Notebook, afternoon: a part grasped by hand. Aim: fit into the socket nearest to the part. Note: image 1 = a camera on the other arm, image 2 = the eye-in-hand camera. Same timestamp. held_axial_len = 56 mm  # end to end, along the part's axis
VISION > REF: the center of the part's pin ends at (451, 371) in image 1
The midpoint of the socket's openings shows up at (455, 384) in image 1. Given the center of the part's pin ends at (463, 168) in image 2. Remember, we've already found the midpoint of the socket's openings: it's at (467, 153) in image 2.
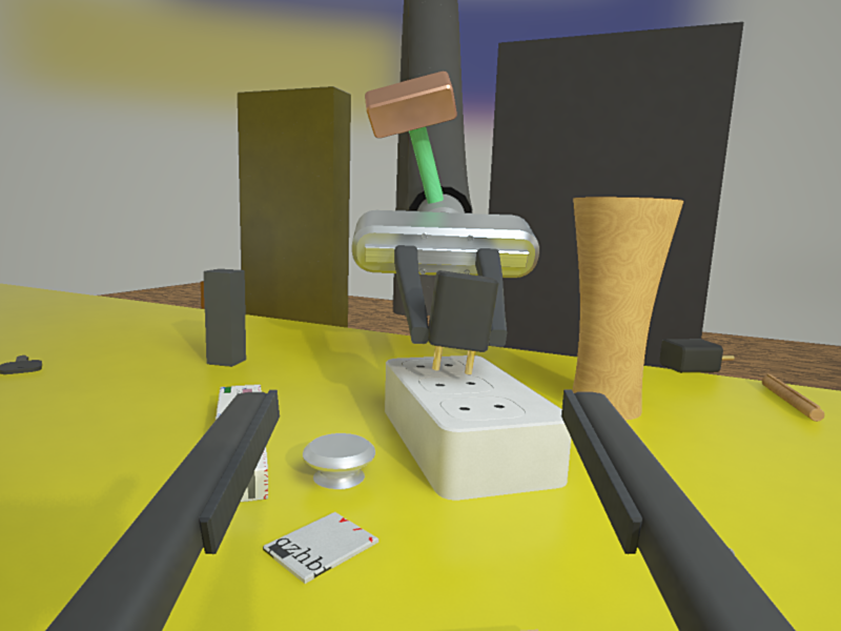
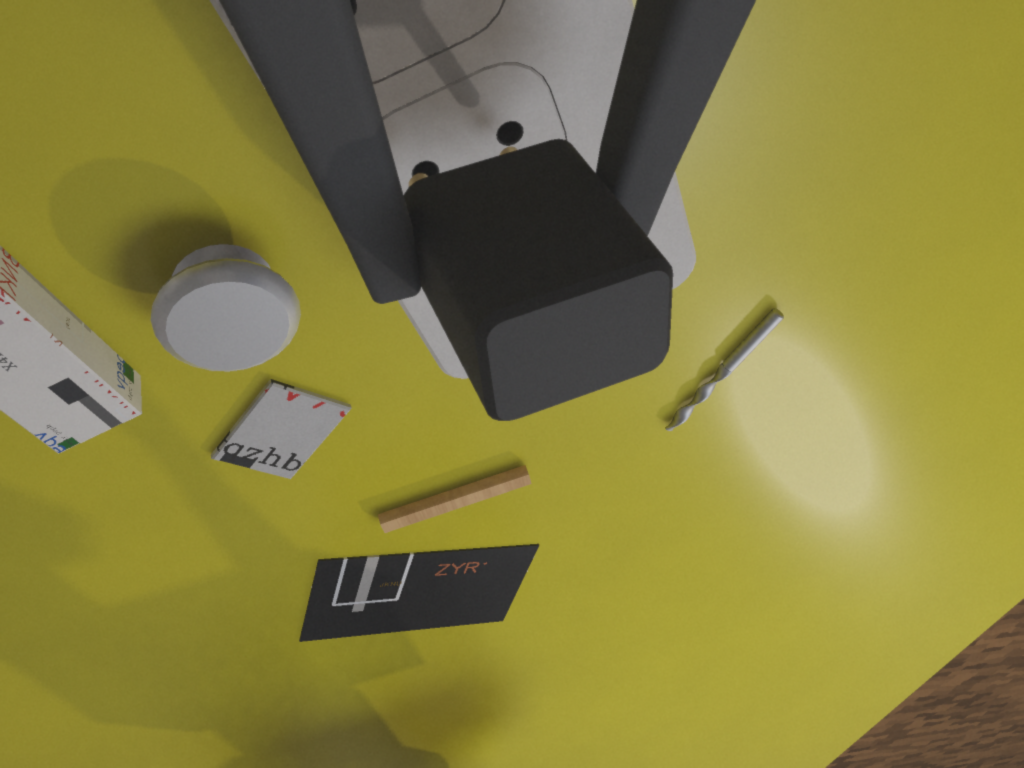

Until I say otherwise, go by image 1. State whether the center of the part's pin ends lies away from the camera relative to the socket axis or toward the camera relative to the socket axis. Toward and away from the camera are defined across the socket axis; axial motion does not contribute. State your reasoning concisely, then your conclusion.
Image 1: leading end at (451, 371), socket at (455, 384)
Image 2: leading end at (463, 168), socket at (467, 153)
Let g be the gap along the axis, d the offset away from image 1's camera, and s the offset to the right in image 1
s ≈ -2.5 mm
In image 1 it looks 6.9 mm out along the axis: 0.95 g + 0.3 d = 6.9
In image 2 it looks 2.3 mm out along the axis: 0.59 g - 0.76 d + 0.27 s = 2.3
Solving: g = 6.8 mm, d = 1.4 mm
Answer: away
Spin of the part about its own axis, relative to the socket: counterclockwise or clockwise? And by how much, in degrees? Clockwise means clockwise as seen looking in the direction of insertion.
15° clockwise
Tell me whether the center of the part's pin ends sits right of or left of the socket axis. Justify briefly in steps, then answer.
Leading end at (451, 371), socket at (455, 384)
Gap along the axis ≈ 6.8 mm
Pushed straight in, it lands at (451, 383)
Its miss has a component of 4.3 px left
Scale that way ≈ 1.73 px/mm
Offset = 4.3 / 1.73 = 2.5 mm
Answer: left
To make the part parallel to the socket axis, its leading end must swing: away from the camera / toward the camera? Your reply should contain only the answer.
away
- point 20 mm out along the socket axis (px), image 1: (457, 350)
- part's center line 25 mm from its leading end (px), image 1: (458, 329)
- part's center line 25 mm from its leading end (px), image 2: (509, 238)
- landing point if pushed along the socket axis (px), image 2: (455, 149)
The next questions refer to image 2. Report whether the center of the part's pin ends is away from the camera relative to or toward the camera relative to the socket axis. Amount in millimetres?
2.1 mm toward
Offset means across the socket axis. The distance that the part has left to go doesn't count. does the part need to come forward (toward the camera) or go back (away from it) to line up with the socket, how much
back, 2.1 mm
